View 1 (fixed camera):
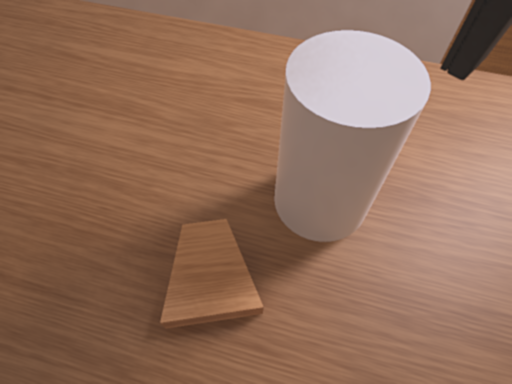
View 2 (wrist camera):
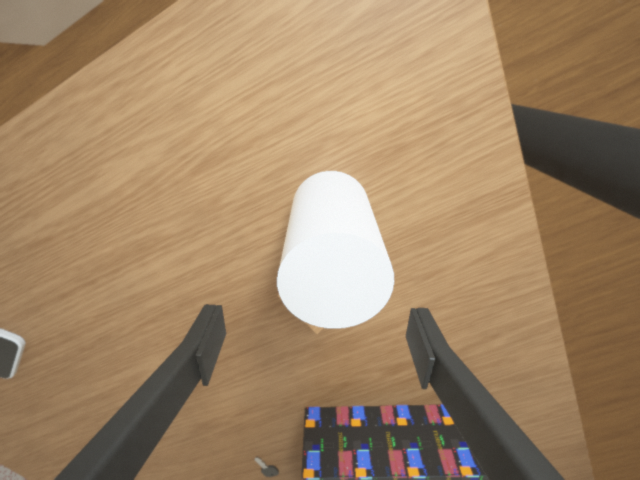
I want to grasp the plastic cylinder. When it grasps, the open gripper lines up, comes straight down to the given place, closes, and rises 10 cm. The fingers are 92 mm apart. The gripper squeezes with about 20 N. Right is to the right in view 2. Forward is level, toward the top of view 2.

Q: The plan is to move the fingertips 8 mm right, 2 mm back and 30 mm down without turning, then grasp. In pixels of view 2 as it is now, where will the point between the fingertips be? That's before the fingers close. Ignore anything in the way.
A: (330, 288)

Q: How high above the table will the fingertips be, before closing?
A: 114 mm

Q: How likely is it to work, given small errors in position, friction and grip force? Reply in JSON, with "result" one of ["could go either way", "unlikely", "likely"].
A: {"result": "could go either way"}
